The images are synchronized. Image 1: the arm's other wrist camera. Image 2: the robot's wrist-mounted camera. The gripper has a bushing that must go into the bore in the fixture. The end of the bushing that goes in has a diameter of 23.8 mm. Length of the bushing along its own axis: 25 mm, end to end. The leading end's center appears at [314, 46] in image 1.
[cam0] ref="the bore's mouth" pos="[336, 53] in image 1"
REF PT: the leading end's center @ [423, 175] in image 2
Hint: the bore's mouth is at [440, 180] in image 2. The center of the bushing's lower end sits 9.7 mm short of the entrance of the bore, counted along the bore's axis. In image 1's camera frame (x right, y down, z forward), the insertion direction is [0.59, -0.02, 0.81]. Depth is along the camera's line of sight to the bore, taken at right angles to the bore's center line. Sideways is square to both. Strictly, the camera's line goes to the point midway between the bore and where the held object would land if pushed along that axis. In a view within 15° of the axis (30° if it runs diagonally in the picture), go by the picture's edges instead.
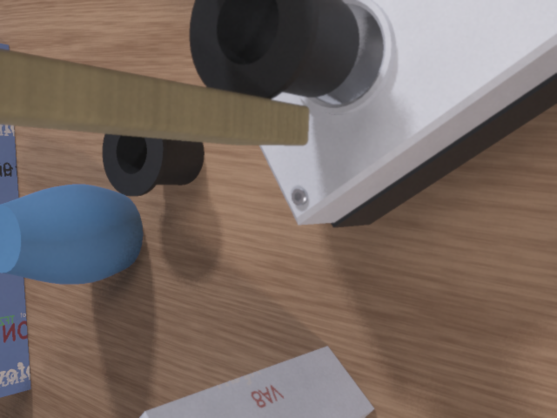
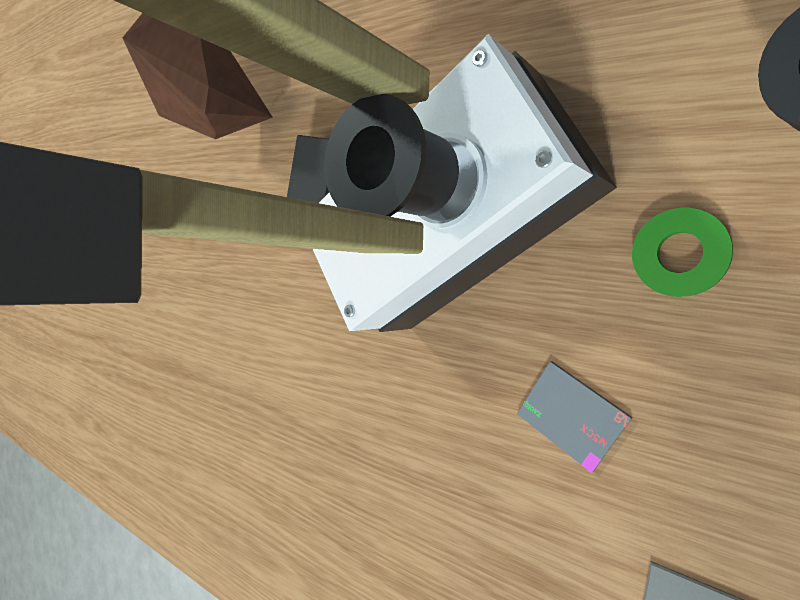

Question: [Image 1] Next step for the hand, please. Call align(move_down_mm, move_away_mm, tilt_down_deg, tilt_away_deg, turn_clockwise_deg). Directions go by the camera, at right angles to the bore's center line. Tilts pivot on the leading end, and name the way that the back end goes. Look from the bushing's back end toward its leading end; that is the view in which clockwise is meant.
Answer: align(0.0, -0.1, 0, 0, 0)
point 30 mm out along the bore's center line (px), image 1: [261, 29]
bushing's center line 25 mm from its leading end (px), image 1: [247, 24]
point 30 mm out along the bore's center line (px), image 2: [381, 161]
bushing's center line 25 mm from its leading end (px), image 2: [370, 158]
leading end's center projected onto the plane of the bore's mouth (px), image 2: [441, 181]
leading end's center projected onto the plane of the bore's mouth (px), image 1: [336, 53]
